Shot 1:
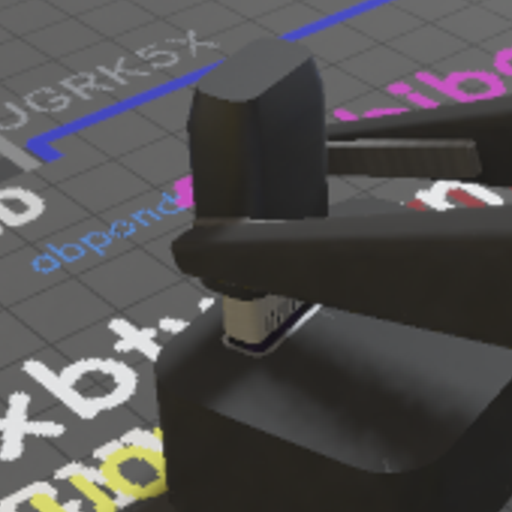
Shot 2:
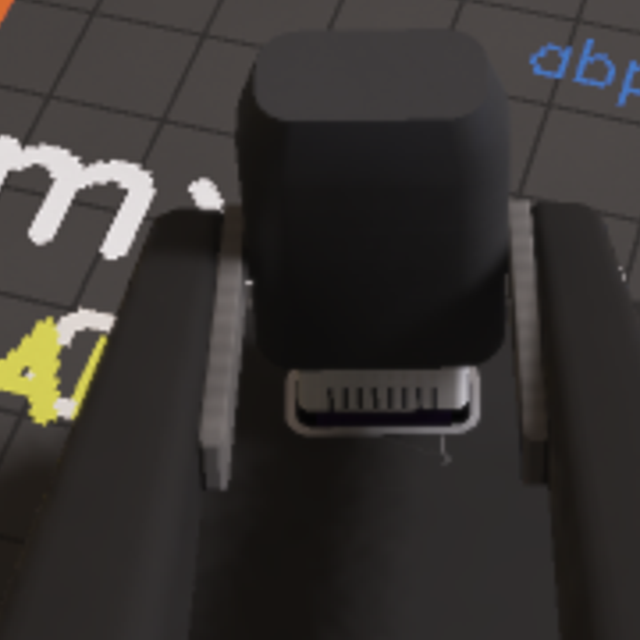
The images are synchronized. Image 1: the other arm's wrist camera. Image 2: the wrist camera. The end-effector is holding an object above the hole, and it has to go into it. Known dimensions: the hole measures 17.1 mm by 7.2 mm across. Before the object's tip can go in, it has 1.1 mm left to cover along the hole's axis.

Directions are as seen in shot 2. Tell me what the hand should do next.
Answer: Shift the object 0.8 mm toward the camera. Then guide it straight in.
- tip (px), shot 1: (269, 313)
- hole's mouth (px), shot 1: (273, 320)
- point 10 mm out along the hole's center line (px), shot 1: (270, 268)
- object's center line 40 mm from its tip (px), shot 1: (256, 93)
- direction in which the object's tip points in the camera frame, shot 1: [0.00, 0.82, 0.57]
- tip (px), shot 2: (383, 383)
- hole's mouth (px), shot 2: (383, 396)
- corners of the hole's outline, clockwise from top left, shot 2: (296, 367), (469, 364), (471, 425), (294, 428)
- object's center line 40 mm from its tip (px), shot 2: (372, 108)
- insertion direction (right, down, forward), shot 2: [0.01, 0.67, 0.74]
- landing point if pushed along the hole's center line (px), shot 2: (383, 389)
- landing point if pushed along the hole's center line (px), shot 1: (269, 318)
